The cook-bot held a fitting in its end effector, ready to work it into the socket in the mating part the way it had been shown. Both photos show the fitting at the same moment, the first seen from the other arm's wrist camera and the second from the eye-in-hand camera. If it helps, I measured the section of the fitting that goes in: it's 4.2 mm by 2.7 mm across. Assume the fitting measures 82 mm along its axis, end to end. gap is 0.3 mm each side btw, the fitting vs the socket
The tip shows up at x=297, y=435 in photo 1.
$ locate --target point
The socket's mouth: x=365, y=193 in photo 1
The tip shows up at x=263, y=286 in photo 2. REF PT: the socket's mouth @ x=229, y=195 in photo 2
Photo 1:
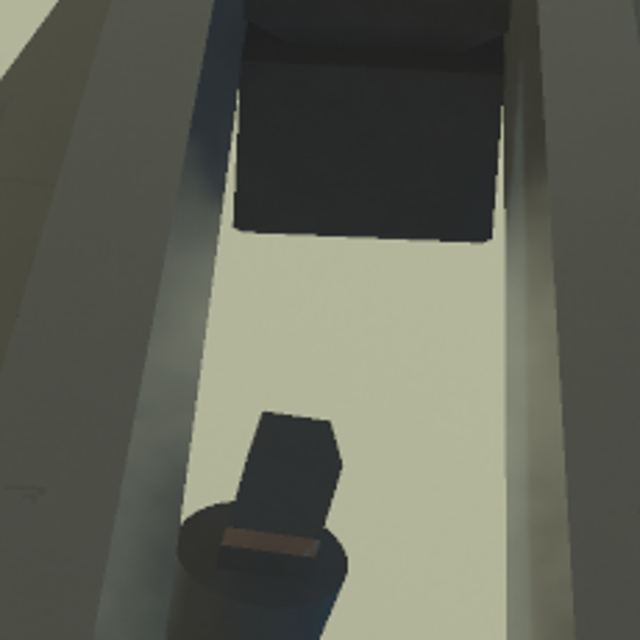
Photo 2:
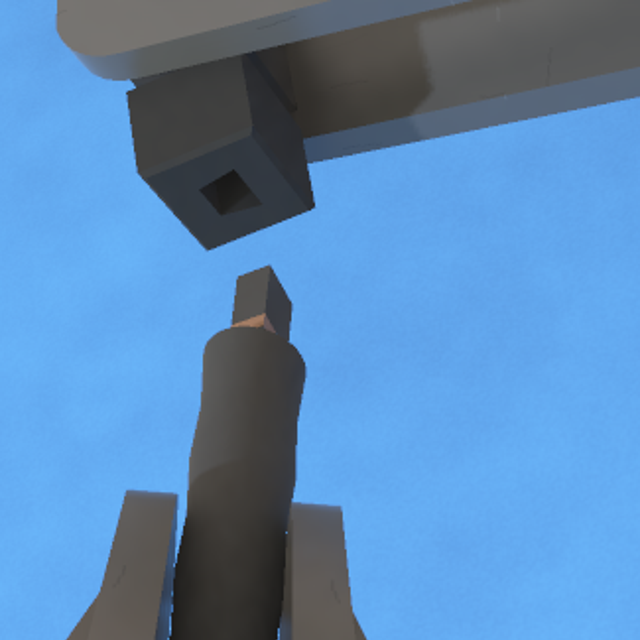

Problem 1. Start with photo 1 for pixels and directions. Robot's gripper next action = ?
Swing the fitting's rear end 10 degrees to the right and 9 degrees toward the viewer, pivoting on its tip. Turn it 4 degrees anticlockwise, as seen from its rear end. Move the fitting 2.4 mm to the right and 2.3 mm away from the viewer. Then guide it straight in.
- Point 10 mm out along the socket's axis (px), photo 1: x=353, y=393
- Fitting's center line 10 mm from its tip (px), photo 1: x=248, y=601
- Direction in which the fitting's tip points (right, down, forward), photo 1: [0.29, -0.86, -0.43]
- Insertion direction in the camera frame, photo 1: [0.10, -0.95, -0.31]
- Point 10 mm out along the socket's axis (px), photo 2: x=247, y=305
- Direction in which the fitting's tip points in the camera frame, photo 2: [0.04, -0.83, 0.56]
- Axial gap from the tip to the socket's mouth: 10.8 mm
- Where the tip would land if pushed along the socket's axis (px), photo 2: x=243, y=166
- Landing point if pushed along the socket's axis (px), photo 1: x=309, y=215
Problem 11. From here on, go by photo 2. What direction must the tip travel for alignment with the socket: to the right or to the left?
Left
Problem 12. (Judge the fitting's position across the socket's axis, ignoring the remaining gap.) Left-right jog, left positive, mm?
1.4 mm
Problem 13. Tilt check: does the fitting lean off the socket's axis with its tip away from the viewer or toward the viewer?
Away
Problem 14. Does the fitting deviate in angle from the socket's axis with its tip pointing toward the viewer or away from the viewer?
Away
